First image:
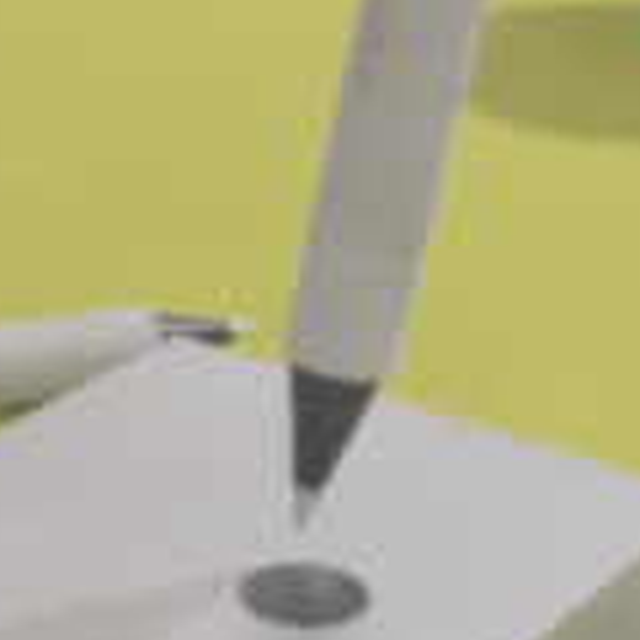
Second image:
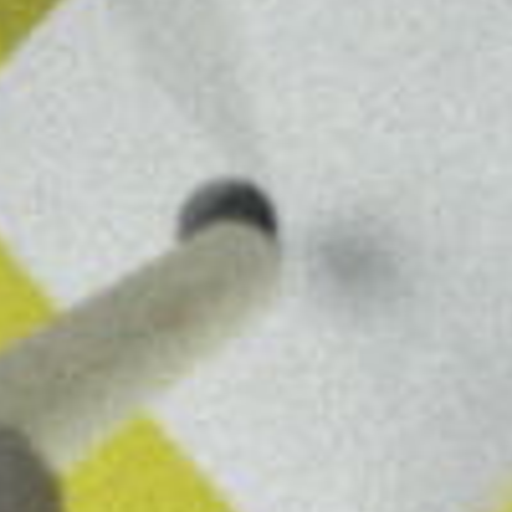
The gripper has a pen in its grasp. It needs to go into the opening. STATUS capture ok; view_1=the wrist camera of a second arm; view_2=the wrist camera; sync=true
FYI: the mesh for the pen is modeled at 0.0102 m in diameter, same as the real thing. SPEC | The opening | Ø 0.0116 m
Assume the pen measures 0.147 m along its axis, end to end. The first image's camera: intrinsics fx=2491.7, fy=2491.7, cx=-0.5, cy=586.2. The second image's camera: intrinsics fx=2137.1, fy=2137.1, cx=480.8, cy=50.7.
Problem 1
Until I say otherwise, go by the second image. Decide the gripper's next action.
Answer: Swing the pen's back end 11° up in the image and 3° farther from the camera, pivoting on its leading end. Shift the pen 1.1 mm up in the image and 7.1 mm farther from the camera. Then slide it straight in.
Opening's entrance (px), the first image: (303, 594)
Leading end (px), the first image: (298, 524)
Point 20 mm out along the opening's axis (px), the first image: (315, 381)
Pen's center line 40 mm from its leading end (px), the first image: (405, 78)
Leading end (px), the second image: (280, 241)
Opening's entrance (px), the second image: (227, 231)
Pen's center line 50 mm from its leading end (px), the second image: (98, 364)
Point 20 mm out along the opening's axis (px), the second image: (149, 233)
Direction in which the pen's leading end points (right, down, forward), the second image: [0.20, -0.11, 0.97]
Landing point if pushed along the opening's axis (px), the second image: (290, 240)
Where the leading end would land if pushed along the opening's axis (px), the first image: (296, 554)
